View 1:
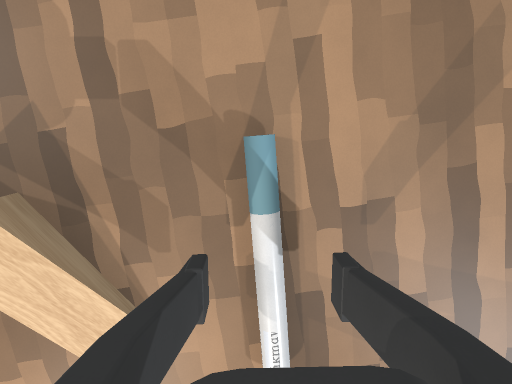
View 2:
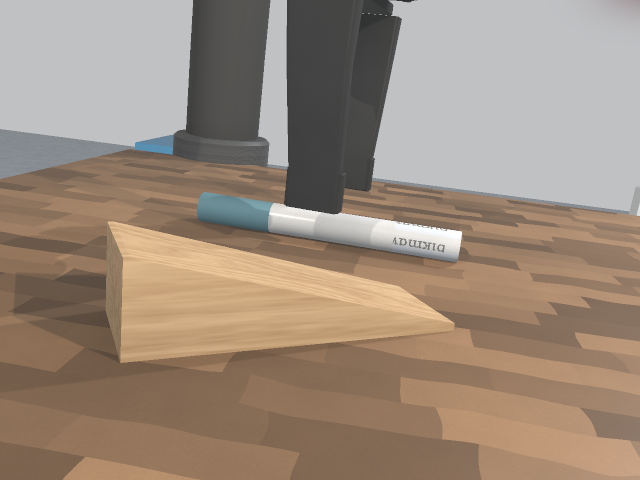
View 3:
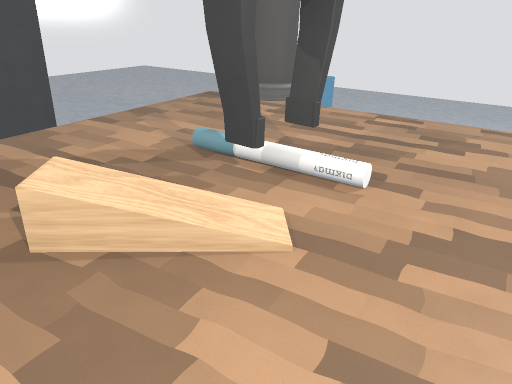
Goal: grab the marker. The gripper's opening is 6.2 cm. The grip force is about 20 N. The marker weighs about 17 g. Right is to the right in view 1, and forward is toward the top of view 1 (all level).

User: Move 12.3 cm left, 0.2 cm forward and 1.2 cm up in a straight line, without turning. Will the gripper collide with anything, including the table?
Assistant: No
